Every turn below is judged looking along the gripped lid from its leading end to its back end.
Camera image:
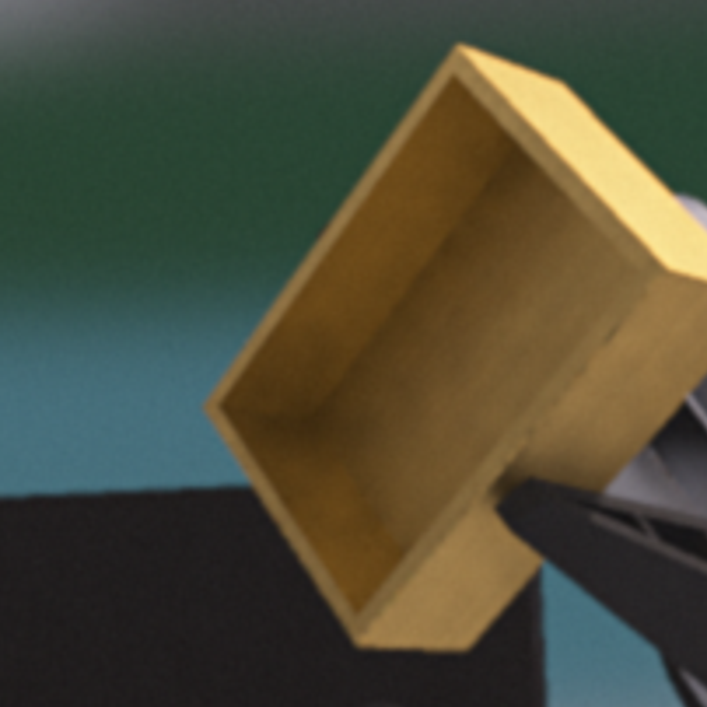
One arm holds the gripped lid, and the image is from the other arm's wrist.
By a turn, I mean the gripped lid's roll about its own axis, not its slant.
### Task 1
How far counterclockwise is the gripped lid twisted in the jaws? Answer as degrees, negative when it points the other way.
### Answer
4
